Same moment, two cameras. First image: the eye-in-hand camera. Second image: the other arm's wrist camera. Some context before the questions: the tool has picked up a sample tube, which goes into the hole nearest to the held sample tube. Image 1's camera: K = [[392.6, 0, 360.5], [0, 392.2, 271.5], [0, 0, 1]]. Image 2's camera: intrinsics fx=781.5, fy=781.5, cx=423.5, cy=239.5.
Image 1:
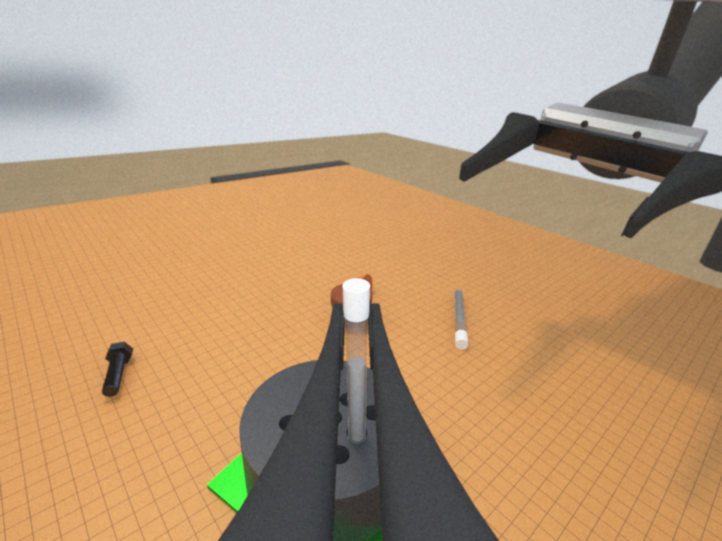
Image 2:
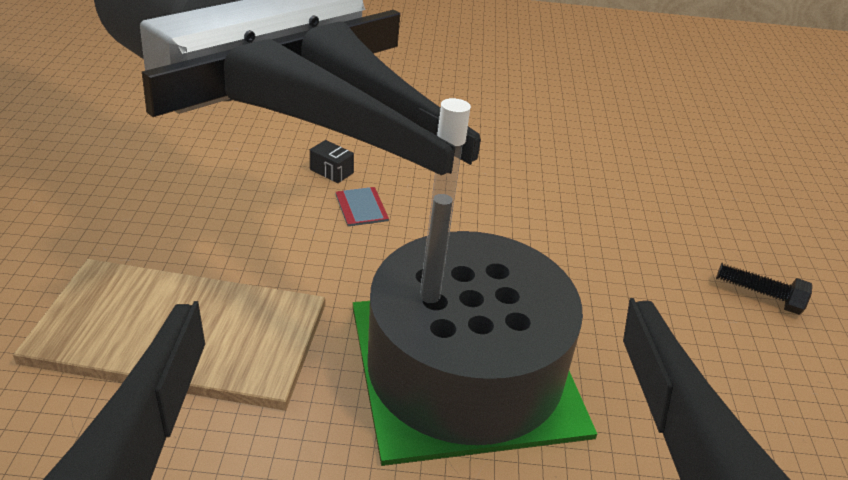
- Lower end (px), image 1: (357, 436)
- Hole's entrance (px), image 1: (356, 432)
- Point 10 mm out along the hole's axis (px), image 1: (358, 418)
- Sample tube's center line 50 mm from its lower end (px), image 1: (356, 361)
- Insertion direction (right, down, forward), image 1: [-0.06, 0.88, 0.47]
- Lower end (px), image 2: (429, 297)
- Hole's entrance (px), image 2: (435, 301)
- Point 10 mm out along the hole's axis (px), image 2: (437, 284)
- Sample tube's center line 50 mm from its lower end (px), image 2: (443, 197)
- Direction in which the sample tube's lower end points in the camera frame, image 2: [-0.10, 0.81, 0.58]
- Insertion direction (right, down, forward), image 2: [-0.07, 0.78, 0.63]
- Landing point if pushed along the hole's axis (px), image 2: (429, 297)
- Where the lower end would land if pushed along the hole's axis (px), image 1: (357, 437)
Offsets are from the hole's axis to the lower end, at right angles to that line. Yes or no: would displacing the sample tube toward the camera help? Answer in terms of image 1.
No
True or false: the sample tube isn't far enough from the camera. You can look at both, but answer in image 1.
True
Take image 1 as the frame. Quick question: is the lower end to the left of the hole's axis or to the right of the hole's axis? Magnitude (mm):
Right, 0.3 mm
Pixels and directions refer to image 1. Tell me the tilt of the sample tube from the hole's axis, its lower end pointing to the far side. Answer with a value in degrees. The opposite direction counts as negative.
+1
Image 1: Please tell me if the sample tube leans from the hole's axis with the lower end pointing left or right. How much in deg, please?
Right, 3°
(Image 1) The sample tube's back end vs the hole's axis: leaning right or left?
Left
